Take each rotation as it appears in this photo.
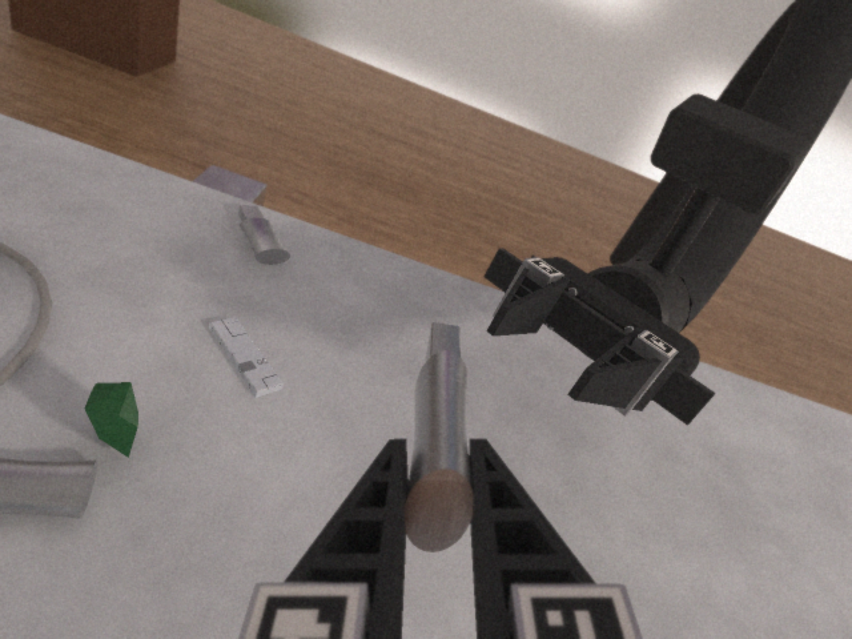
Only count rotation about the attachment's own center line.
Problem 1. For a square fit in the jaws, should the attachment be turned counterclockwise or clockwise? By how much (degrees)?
10 deg counterclockwise
